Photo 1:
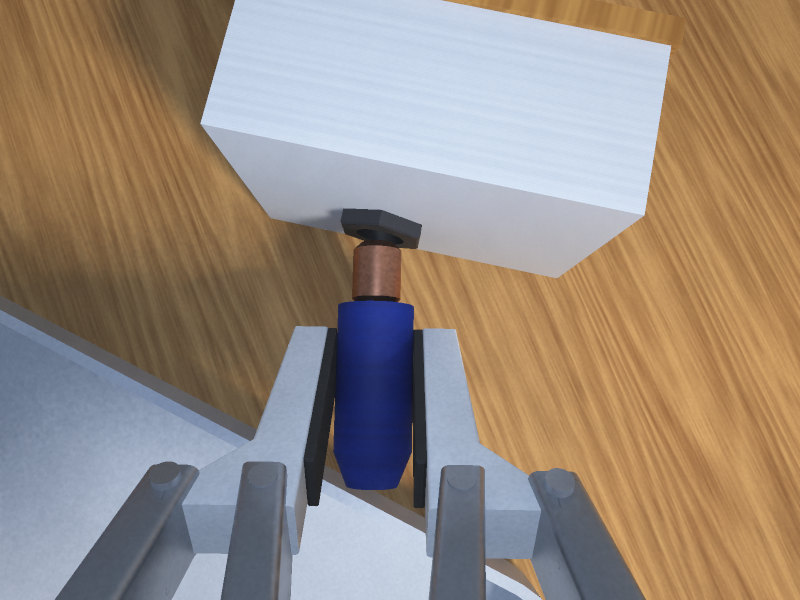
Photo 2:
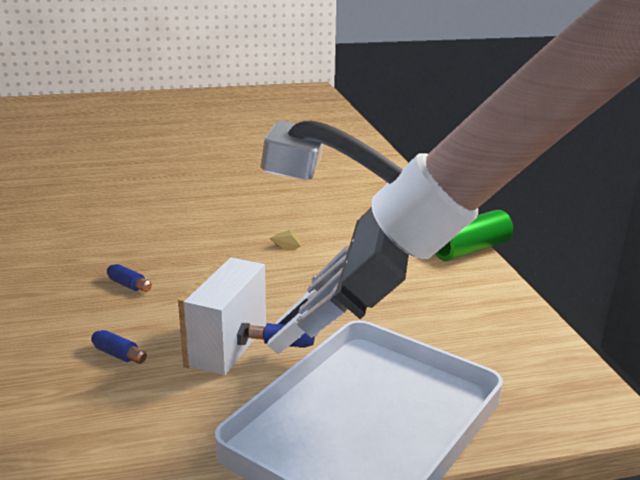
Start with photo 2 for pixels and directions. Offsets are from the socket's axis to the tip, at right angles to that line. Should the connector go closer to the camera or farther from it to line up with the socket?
Farther
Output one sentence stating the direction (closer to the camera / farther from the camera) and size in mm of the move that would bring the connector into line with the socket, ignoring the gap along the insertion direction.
Move it 1.9 mm farther from the camera.
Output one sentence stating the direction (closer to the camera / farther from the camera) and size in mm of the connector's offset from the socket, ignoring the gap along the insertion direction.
The connector is 1.9 mm closer to the camera.
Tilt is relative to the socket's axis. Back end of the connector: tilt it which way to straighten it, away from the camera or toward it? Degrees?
Toward the camera, 9°
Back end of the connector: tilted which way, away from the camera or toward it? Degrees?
Away from the camera, 9°
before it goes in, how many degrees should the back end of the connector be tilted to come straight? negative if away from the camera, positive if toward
+9°
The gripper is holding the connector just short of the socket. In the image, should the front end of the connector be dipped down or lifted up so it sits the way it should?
up
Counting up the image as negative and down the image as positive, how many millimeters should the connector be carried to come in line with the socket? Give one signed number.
+2.7 mm
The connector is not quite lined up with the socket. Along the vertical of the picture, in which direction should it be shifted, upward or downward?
Downward
